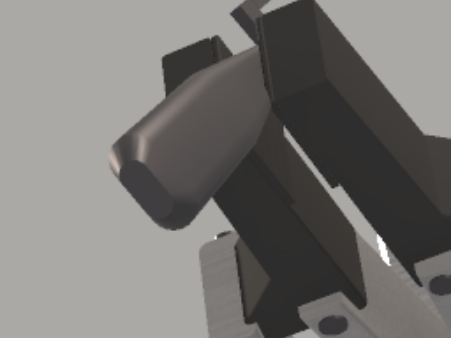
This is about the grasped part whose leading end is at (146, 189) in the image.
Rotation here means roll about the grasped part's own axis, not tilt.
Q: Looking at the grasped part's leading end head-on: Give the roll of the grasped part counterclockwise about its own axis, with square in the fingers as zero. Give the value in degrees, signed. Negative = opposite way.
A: 17
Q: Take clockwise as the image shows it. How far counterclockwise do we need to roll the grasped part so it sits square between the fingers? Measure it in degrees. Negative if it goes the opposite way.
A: -17
